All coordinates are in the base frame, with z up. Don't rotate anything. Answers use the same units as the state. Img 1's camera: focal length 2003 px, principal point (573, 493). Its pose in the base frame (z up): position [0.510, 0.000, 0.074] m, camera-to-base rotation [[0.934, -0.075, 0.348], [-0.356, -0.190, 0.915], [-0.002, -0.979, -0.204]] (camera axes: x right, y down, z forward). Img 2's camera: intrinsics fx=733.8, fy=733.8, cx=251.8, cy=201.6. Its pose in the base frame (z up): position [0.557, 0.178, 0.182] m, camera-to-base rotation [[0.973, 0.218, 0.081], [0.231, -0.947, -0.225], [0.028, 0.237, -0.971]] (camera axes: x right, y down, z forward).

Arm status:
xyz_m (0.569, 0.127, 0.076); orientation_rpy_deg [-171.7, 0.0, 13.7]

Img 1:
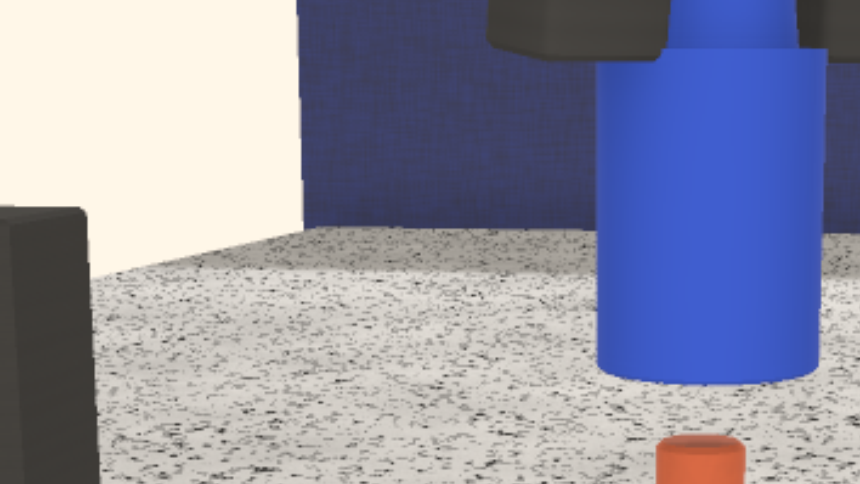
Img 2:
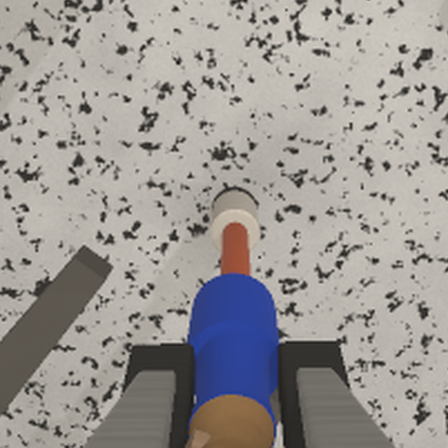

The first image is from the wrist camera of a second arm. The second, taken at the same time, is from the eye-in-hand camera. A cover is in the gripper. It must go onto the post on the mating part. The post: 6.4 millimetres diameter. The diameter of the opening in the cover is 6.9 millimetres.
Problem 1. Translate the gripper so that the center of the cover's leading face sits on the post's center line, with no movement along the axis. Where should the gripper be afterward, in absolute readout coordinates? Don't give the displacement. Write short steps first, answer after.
Now at (0.569, 0.127, 0.076)
Move by (0.000, 0.001, 0.000)
x: 0.569 + 0.000 = 0.569
y: 0.127 + 0.001 = 0.128
z: 0.076 + 0.000 = 0.076
So: (0.569, 0.128, 0.076)
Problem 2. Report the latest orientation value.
[-171.7, 0.0, 13.7]
